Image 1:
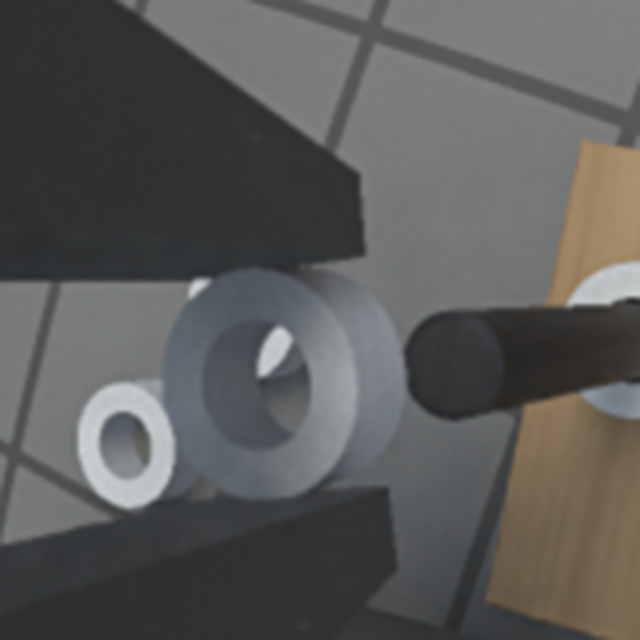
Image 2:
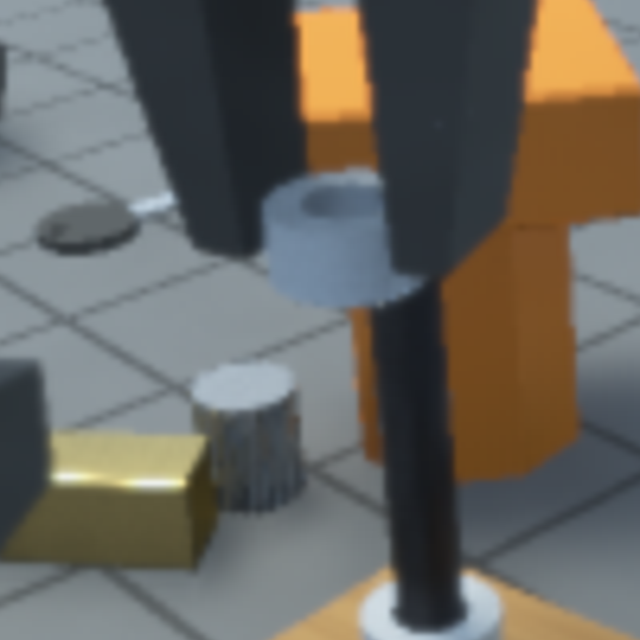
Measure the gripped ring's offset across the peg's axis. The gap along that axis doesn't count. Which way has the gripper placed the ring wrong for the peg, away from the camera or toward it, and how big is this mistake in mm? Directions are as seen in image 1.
Away from the camera, 11.9 mm.
